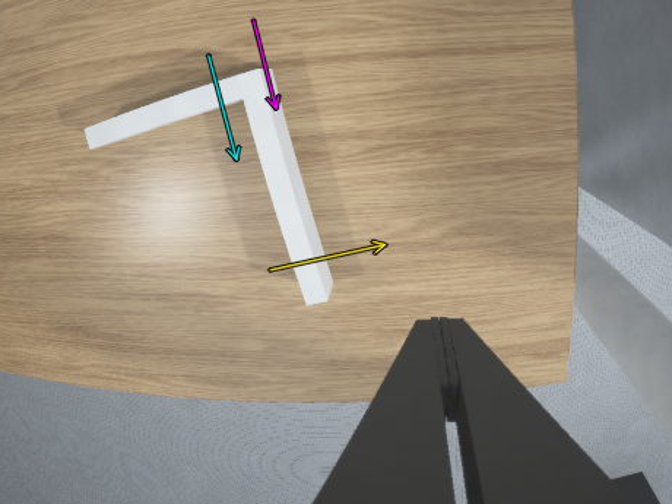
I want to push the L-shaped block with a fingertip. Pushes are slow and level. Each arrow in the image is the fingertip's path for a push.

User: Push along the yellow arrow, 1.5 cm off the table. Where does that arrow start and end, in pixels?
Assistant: From (270, 270) to (385, 244)

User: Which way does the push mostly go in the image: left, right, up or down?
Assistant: right

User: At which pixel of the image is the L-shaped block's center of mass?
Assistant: (231, 153)

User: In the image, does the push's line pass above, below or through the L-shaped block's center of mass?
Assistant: Below it

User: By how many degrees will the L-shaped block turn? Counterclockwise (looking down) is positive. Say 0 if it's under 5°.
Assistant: 30
